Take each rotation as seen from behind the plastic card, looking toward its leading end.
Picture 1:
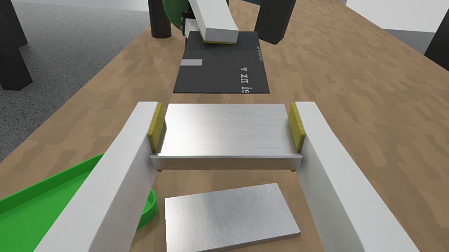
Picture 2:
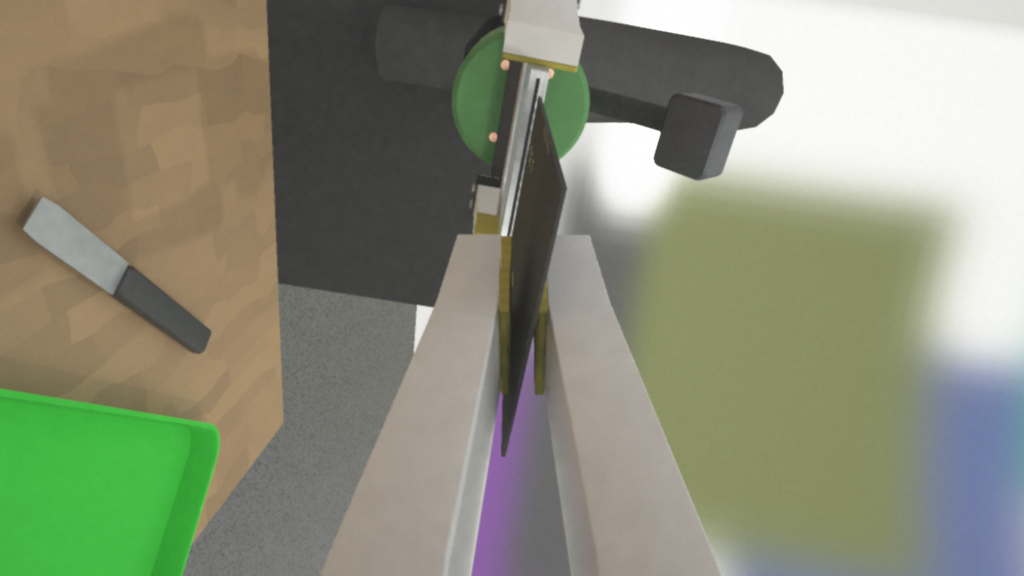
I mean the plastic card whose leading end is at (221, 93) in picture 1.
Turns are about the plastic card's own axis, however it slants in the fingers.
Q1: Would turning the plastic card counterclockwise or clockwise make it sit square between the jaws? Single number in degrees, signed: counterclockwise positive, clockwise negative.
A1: 10

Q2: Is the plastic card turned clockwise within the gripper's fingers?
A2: Yes
